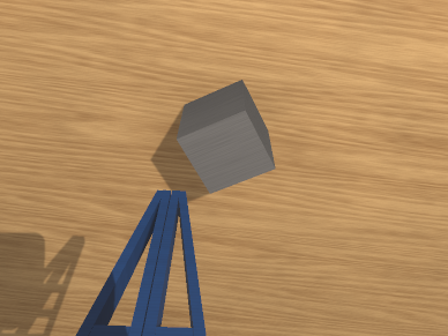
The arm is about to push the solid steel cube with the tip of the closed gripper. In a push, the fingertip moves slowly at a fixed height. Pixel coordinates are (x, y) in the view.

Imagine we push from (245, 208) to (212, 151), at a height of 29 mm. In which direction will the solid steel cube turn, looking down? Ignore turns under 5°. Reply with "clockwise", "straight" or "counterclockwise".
clockwise
